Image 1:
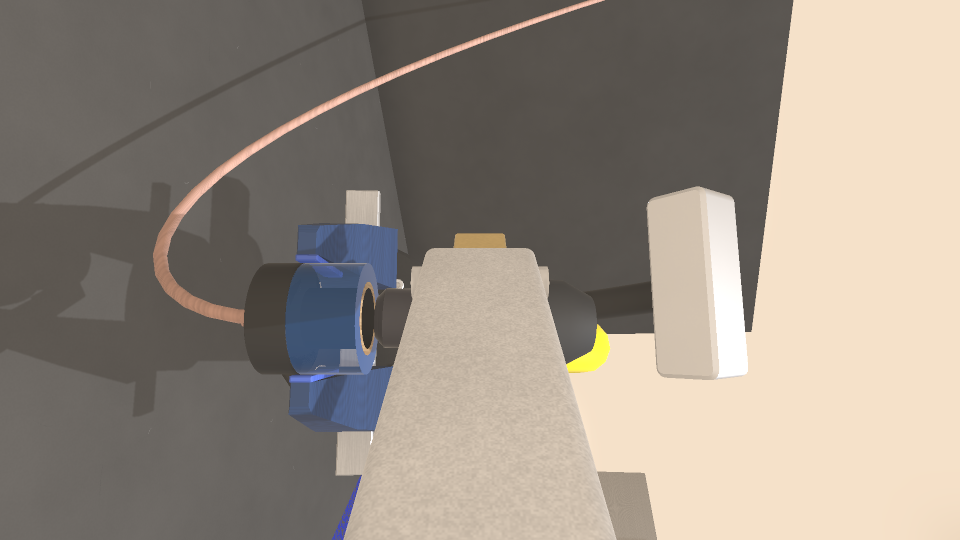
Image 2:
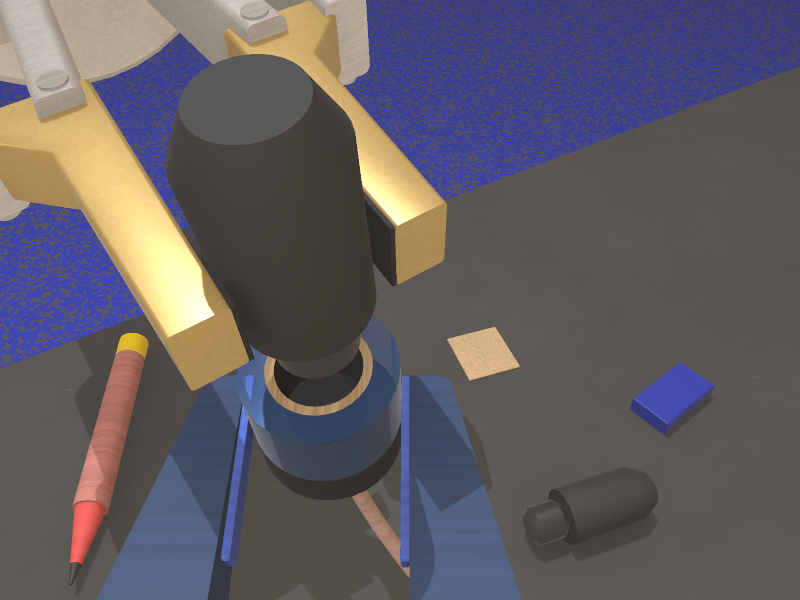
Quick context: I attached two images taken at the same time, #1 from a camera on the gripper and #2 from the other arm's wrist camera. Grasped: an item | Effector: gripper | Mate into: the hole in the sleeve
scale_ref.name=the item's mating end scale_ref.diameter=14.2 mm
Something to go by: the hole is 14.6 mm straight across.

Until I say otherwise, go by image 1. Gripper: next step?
Tilt the item's back end 4° toward the camera, pivoting on its tip. Shift the item 2.4 mm away from the camera. Then slide it straight in.
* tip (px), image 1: [377, 317]
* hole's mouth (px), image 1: [368, 318]
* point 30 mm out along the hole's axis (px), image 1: [492, 318]
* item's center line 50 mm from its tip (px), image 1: [584, 323]
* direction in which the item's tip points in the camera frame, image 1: [-1.00, -0.04, -0.06]
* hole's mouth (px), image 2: [318, 366]
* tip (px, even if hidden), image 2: [318, 345]
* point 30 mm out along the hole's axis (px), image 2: [292, 245]
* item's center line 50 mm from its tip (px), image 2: [248, 104]
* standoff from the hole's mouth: 2.6 mm
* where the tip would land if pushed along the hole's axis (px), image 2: [320, 353]
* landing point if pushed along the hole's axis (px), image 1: [366, 317]
